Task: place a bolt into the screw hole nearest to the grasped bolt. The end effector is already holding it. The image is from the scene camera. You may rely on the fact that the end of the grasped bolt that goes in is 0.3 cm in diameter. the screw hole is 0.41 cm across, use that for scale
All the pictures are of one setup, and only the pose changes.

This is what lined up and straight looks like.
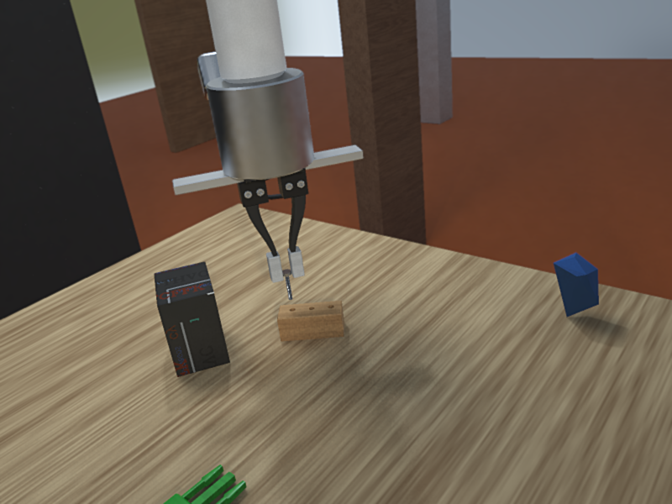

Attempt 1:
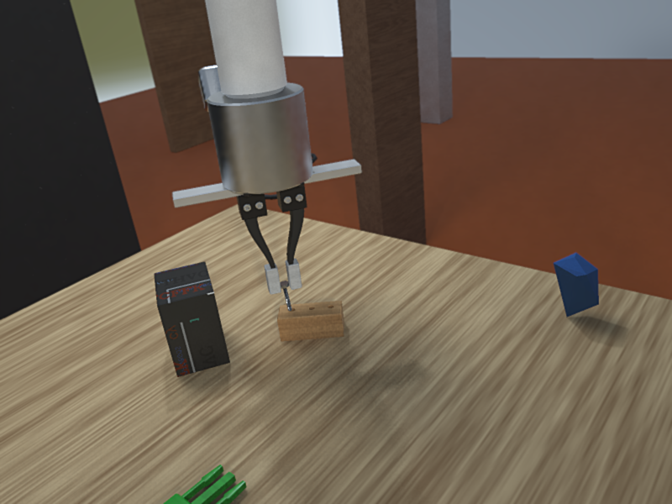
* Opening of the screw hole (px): (292, 309)
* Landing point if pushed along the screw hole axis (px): (290, 310)

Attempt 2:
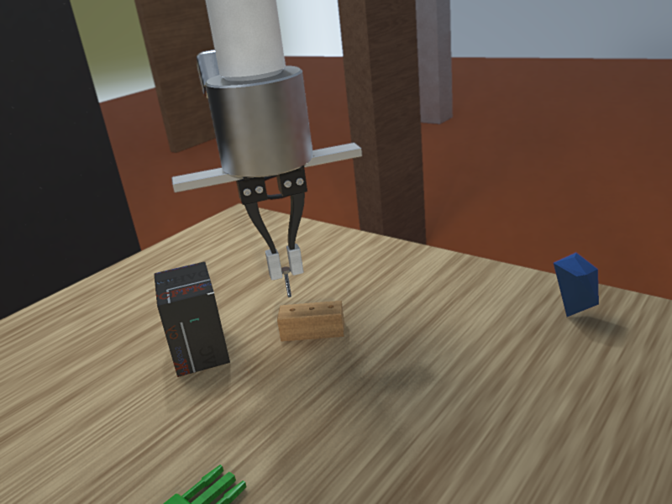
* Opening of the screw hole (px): (292, 309)
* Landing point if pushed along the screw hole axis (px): (291, 308)

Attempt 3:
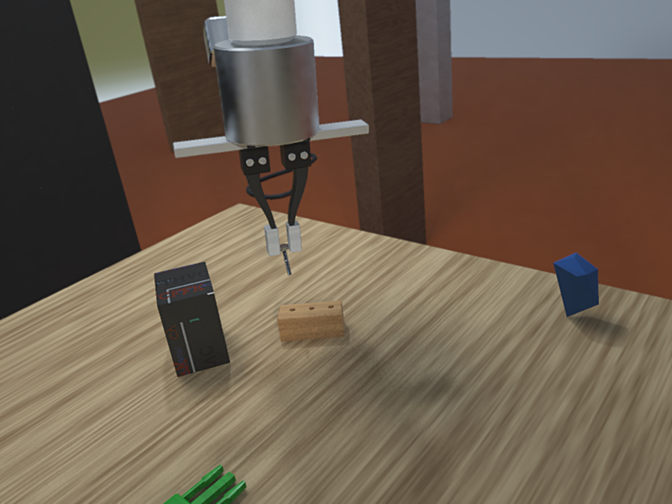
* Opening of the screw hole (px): (292, 309)
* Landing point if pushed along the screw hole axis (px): (295, 308)
